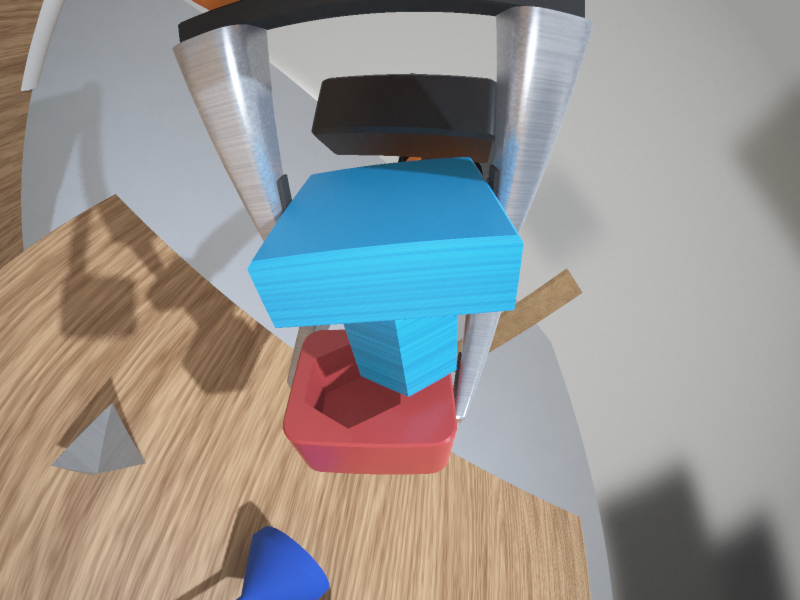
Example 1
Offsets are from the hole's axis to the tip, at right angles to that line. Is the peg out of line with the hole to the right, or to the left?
right
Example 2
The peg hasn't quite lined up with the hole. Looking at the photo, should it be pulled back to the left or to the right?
It should be pulled back to the left.
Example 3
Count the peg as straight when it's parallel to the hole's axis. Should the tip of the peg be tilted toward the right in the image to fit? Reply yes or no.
no
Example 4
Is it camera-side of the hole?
No.
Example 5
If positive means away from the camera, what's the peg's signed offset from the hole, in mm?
+4.0 mm
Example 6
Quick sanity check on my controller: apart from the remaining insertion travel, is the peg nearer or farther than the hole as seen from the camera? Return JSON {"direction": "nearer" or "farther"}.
{"direction": "farther"}
